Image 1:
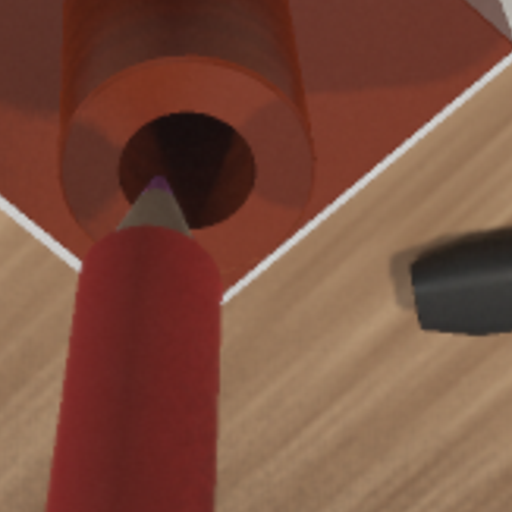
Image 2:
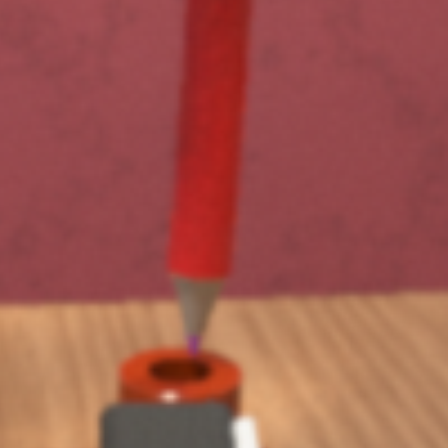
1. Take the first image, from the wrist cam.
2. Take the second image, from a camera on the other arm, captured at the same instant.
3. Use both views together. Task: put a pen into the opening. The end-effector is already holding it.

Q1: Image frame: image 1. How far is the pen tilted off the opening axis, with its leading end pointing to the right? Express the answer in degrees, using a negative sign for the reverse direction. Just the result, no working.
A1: 4
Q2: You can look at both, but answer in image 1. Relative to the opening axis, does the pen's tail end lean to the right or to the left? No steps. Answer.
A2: left
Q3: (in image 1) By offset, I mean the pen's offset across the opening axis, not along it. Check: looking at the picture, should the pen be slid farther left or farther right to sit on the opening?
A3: Farther right
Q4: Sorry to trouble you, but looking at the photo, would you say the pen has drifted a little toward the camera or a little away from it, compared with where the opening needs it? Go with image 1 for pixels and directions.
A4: toward
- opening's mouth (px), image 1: (186, 171)
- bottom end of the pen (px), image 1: (159, 181)
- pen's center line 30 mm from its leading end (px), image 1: (137, 430)
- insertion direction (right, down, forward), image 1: [0.07, -0.38, 0.92]
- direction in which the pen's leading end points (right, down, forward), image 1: [0.14, -0.38, 0.92]
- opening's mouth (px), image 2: (180, 370)
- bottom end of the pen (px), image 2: (193, 353)
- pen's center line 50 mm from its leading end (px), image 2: (216, 44)
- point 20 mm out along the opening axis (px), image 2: (184, 253)
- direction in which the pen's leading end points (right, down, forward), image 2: [-0.05, 0.97, 0.24]
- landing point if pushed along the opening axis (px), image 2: (192, 367)
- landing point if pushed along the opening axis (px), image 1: (158, 164)
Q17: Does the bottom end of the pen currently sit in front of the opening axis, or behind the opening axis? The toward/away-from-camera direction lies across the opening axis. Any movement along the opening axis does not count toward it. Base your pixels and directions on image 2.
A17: behind
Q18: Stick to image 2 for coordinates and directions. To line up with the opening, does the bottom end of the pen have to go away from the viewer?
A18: no
